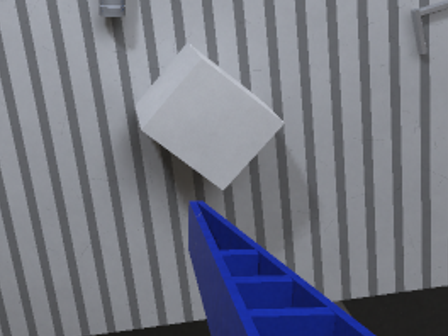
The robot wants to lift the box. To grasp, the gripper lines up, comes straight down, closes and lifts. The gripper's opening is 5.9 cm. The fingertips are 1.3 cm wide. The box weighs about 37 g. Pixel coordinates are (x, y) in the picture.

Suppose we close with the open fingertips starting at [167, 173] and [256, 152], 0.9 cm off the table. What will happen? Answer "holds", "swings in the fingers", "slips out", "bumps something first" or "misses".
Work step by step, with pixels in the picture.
Way in: clear.
The fingers overlap it by 3.5 cm from their tips.
They meet a corner or a slope.
That's too steep for friction to hold.
Answer: slips out
